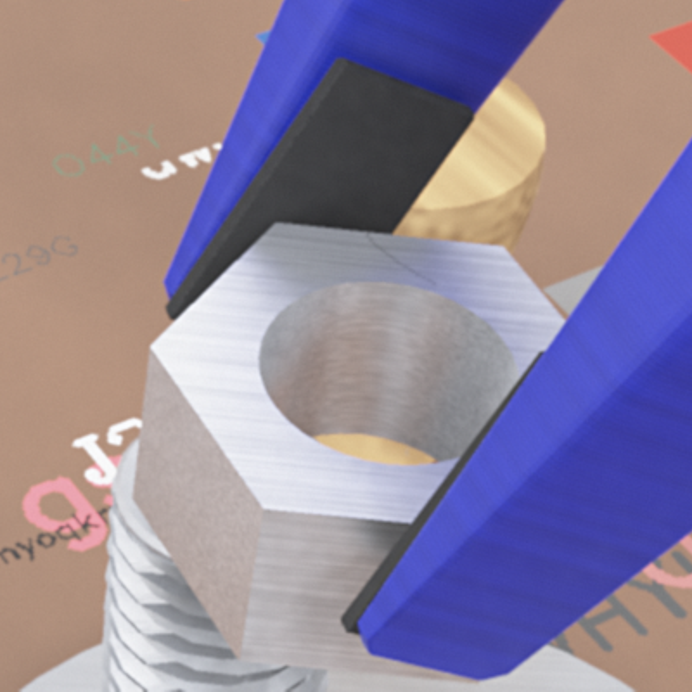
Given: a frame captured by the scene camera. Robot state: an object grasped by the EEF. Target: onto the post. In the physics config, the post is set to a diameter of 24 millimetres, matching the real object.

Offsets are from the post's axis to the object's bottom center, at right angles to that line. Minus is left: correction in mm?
-13.1 mm
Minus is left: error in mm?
13.1 mm
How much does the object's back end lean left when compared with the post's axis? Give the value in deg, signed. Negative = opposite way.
-3
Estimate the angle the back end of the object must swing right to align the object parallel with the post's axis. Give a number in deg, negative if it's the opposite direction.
-3
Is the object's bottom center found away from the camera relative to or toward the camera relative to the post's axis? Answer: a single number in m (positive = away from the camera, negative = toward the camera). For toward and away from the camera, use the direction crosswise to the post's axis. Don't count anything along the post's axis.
-0.0078
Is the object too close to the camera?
Yes.
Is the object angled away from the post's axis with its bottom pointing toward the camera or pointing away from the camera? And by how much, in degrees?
Away, 1 deg
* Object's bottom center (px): [360, 523]
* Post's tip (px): [230, 482]
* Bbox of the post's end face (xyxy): [121, 408, 338, 561]
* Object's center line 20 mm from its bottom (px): [389, 373]
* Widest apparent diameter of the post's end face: 218 px
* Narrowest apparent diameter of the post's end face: 151 px
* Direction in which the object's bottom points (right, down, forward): [-0.12, 0.76, 0.64]
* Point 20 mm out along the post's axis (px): [242, 331]
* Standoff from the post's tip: 0.0039 m
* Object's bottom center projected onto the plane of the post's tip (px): [357, 551]
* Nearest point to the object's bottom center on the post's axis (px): [232, 454]
